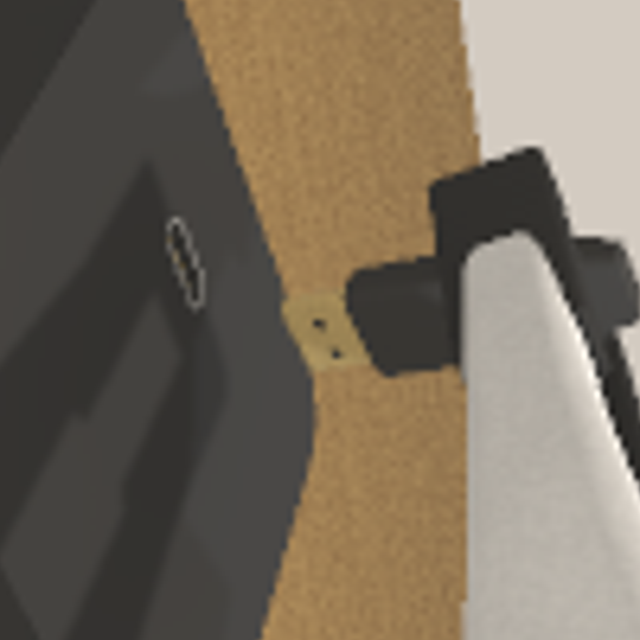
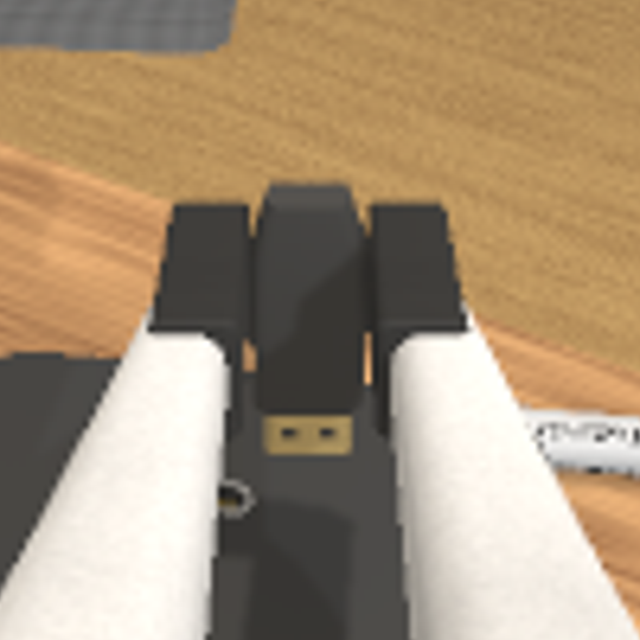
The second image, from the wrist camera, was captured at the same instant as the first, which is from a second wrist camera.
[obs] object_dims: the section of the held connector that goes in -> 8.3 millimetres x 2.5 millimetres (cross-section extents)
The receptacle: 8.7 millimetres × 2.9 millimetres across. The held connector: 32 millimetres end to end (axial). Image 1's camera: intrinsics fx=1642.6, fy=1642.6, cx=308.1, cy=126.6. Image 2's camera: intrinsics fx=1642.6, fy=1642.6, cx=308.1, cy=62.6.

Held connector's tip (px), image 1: (298, 335)
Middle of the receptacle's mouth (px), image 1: (186, 263)
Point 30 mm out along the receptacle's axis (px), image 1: (508, 241)
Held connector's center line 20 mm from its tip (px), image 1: (501, 301)
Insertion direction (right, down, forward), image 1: [-0.94, 0.09, 0.32]
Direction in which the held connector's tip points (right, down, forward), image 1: [-0.89, 0.20, 0.40]
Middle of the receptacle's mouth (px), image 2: (204, 496)
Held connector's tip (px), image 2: (308, 447)
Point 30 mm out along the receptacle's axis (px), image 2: (240, 270)
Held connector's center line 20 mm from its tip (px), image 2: (308, 294)
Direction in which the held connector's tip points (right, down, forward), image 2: [0.00, 0.83, 0.56]
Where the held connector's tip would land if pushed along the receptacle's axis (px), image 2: (296, 505)
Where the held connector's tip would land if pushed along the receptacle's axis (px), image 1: (215, 339)
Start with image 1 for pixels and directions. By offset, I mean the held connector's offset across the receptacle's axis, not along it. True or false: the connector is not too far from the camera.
False
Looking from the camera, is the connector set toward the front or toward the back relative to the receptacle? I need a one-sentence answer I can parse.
It is set toward the back.
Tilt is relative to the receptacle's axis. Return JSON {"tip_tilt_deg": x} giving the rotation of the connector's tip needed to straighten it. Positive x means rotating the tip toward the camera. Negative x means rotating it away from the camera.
{"tip_tilt_deg": 6}
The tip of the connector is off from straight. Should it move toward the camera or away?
toward
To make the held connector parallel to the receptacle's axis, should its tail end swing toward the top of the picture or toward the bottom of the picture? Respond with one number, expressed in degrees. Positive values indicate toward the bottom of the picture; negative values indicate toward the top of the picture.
+6
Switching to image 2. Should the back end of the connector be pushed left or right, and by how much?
Right, 8°
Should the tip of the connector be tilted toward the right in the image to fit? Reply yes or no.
no
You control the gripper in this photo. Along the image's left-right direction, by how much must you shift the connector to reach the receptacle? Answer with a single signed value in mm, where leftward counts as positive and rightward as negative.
+9.3 mm
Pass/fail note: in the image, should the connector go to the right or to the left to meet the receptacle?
To the left
